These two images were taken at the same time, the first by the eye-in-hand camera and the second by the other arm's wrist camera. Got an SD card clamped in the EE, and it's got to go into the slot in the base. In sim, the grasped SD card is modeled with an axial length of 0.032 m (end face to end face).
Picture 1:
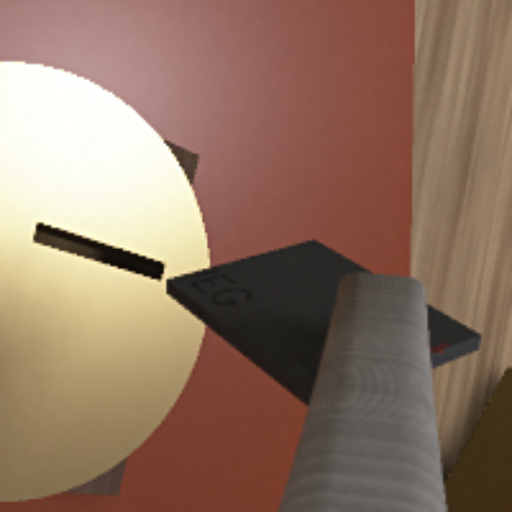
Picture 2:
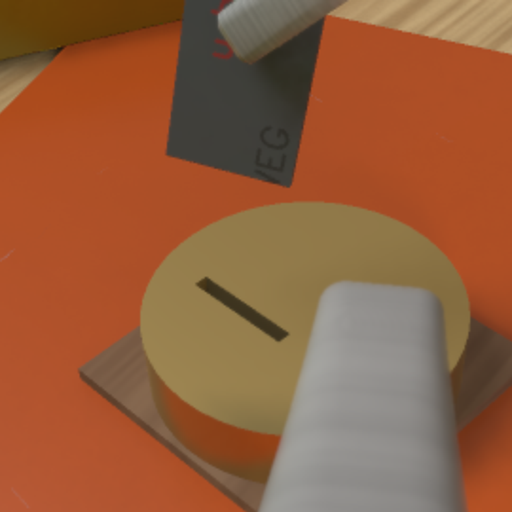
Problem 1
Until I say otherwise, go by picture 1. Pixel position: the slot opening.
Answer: [103, 253]

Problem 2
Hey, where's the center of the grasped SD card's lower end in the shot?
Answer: [243, 264]

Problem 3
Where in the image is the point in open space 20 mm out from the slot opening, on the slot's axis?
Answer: [173, 260]

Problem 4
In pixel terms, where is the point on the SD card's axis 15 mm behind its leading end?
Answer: [311, 309]

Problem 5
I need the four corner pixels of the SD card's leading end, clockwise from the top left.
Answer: [165, 278], [313, 238], [312, 252], [166, 293]

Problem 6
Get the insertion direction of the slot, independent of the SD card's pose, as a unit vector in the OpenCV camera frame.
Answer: [-0.68, -0.14, 0.72]

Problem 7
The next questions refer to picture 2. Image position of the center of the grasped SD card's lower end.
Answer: [228, 169]

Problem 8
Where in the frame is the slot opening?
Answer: [241, 308]

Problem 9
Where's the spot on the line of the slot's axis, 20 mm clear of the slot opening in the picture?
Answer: [236, 235]

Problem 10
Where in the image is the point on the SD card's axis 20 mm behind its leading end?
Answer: [245, 63]

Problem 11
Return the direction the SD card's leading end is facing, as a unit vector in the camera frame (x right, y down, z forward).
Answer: [-0.15, 0.78, 0.61]

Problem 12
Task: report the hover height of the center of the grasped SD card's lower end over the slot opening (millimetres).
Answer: 35.8 mm

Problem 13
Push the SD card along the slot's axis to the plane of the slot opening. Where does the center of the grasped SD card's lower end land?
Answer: [239, 308]

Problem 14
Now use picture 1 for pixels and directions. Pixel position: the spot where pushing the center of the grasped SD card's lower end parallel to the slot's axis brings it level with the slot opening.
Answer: [105, 251]

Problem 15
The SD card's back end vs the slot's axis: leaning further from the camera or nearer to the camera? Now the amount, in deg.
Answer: Nearer, 2 degrees

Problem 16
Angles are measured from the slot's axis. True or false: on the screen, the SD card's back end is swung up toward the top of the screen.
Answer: False

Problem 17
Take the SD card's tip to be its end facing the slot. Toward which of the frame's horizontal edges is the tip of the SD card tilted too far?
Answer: Toward the top edge

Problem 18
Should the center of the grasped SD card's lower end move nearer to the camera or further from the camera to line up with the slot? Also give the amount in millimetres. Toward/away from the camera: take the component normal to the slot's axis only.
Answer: Nearer, 0.4 mm

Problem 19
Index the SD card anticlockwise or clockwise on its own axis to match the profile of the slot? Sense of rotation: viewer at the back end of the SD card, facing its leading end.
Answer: Clockwise

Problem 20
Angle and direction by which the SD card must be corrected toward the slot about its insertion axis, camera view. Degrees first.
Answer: 30° clockwise
